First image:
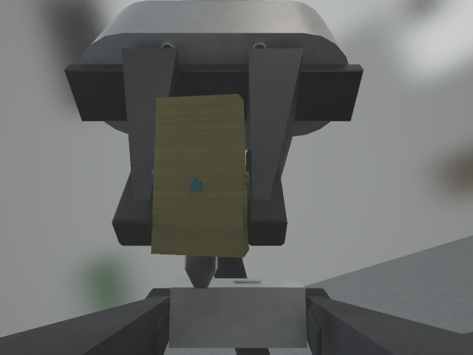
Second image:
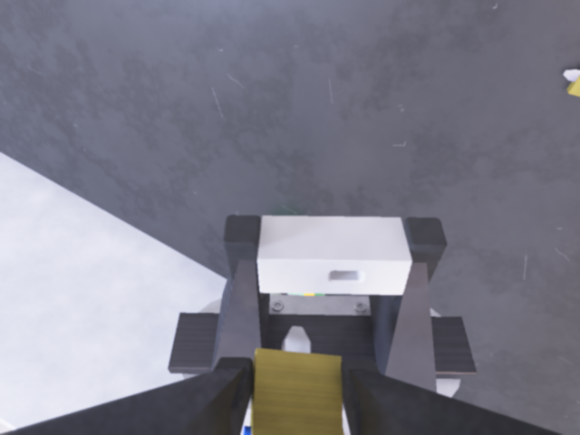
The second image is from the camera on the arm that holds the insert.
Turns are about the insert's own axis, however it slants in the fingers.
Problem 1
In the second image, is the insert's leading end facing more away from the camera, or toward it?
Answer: Away
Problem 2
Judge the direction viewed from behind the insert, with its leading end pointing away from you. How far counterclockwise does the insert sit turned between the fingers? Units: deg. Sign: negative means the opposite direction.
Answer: -11
